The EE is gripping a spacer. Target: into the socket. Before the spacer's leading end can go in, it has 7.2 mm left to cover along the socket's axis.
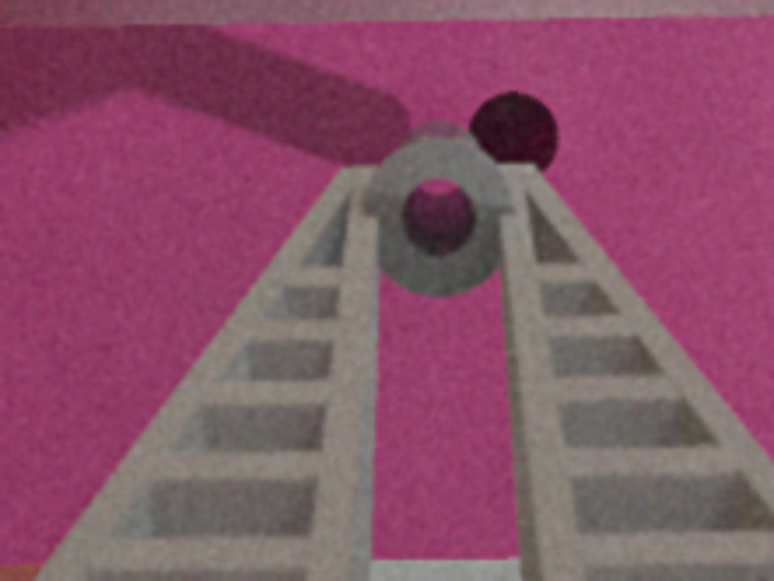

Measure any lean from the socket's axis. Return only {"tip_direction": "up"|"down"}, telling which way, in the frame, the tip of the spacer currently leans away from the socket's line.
{"tip_direction": "down"}
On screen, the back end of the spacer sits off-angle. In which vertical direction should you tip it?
Down
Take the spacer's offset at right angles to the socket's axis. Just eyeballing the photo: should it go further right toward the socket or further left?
It should go further right.
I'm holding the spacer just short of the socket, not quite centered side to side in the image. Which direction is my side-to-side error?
Leftward.
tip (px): (438, 164)
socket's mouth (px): (513, 137)
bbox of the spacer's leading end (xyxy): [395, 120, 482, 208]
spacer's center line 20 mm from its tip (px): (438, 192)
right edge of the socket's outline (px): (559, 137)
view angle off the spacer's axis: 6°
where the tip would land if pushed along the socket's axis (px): (438, 145)
